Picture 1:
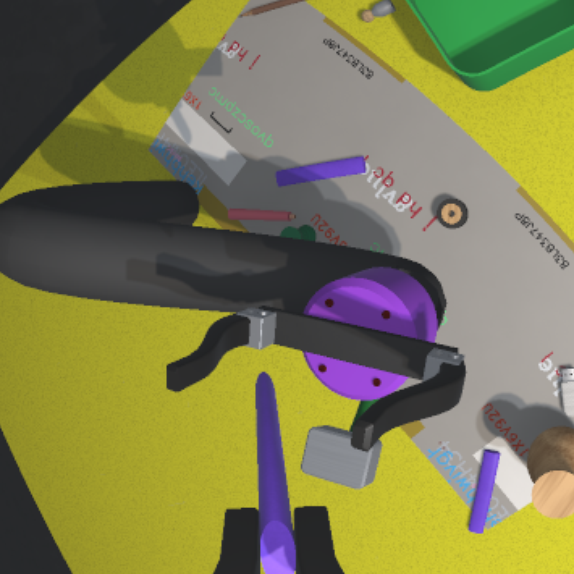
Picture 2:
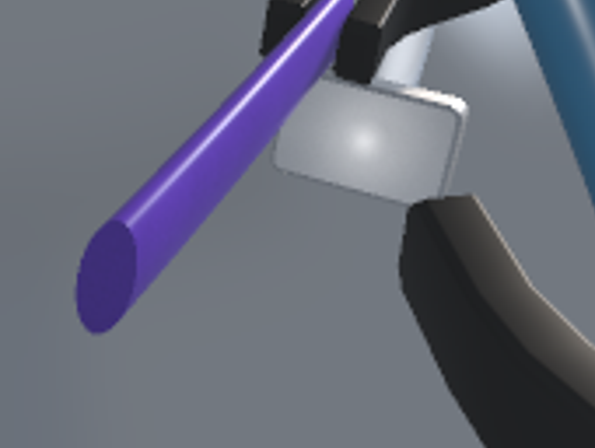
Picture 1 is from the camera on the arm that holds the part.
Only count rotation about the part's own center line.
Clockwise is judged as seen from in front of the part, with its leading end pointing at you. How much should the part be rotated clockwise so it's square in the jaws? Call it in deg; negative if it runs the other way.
-4

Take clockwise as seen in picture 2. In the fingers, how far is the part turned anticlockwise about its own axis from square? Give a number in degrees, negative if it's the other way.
-4
